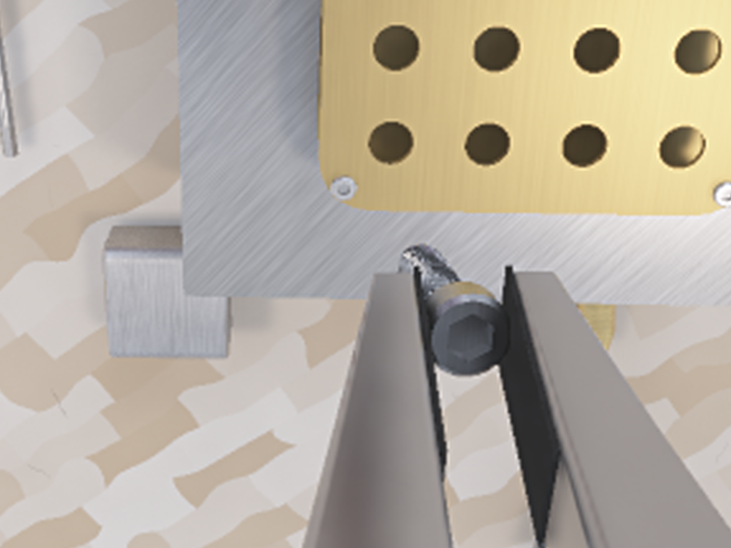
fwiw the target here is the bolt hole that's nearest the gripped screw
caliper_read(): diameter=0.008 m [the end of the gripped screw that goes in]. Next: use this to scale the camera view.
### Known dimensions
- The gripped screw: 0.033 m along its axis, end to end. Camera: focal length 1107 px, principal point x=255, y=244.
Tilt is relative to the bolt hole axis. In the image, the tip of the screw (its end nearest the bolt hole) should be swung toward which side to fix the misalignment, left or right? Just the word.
right
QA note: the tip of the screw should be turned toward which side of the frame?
Right
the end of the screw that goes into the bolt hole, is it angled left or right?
left
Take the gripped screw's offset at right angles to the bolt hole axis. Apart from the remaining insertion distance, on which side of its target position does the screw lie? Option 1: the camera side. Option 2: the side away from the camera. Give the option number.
2
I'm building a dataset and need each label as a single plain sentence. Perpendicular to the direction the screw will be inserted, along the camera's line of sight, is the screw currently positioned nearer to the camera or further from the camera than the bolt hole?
It is positioned further from the camera.
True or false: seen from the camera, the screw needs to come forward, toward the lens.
True
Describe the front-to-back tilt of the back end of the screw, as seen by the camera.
Leaning toward the camera
